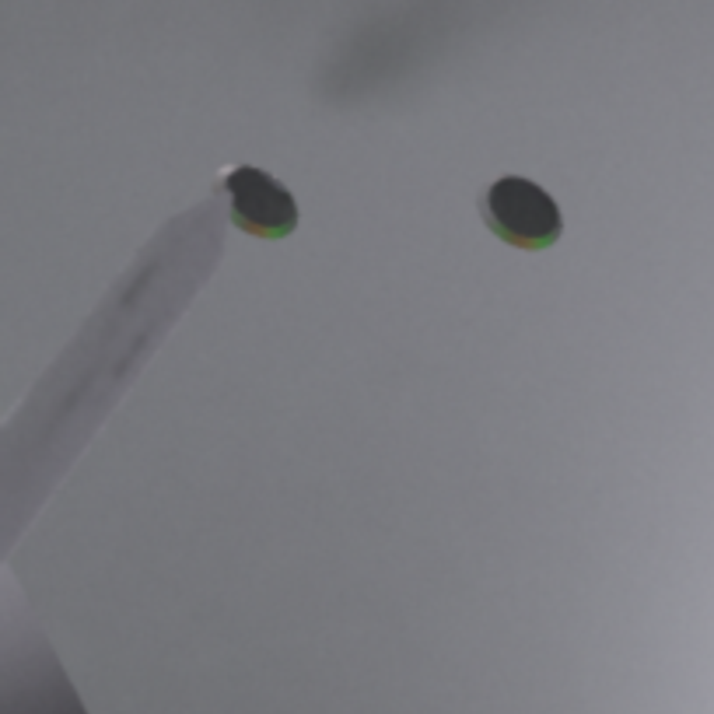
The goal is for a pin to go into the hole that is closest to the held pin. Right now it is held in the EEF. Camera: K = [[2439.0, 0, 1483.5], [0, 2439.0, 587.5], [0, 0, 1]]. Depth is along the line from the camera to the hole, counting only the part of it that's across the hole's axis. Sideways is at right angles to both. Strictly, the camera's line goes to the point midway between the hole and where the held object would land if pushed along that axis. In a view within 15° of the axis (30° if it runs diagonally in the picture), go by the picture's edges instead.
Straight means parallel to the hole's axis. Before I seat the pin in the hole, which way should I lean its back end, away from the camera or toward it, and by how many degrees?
Away from the camera, by 6 degrees.
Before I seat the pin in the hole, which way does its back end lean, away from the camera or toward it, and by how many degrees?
Toward the camera, by 6 degrees.
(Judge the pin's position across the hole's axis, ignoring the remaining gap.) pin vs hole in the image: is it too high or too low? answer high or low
high
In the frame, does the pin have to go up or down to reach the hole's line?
It has to go down in the frame.
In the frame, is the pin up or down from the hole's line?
It's up from the line in the frame.
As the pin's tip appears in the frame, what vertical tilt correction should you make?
Tip tilted down
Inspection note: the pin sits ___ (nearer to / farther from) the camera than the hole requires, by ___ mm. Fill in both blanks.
Nearer to, 6 mm
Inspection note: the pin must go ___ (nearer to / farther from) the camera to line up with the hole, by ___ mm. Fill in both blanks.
Farther from, 6 mm
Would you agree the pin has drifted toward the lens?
Yes
